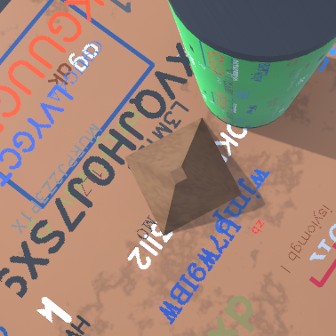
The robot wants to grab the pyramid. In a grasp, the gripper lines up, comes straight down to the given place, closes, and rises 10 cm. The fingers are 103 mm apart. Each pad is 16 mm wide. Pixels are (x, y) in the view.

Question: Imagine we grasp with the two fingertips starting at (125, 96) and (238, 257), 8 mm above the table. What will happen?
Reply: It slips out of the fingers as they lift.
